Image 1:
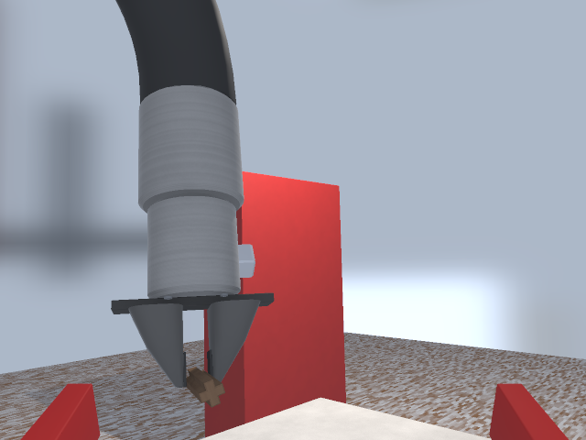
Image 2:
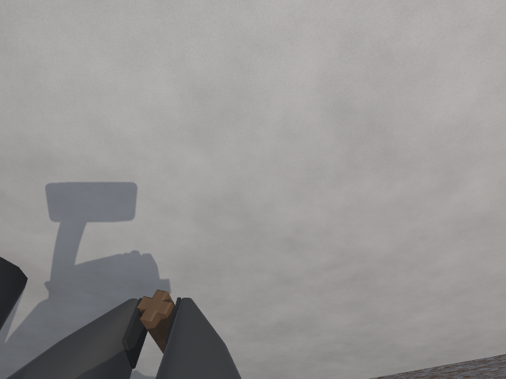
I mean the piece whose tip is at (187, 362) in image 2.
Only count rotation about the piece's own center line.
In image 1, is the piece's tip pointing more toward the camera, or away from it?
toward

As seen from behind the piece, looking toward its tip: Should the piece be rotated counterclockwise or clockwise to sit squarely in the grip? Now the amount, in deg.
counterclockwise, 17 degrees

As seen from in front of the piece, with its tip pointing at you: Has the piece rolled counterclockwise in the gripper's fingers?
yes

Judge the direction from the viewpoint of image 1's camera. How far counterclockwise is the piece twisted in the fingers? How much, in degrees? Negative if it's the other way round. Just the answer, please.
17
